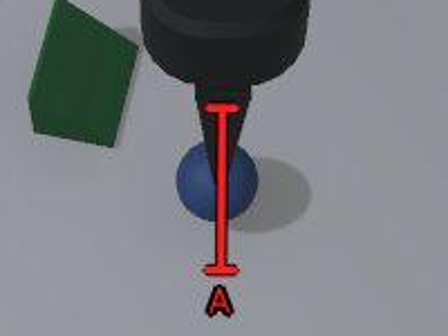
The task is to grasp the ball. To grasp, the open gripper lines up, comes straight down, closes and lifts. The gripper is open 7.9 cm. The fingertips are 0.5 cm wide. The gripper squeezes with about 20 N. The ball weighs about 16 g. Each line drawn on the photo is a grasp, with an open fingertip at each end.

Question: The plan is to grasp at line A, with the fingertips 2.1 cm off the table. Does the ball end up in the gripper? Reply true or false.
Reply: true
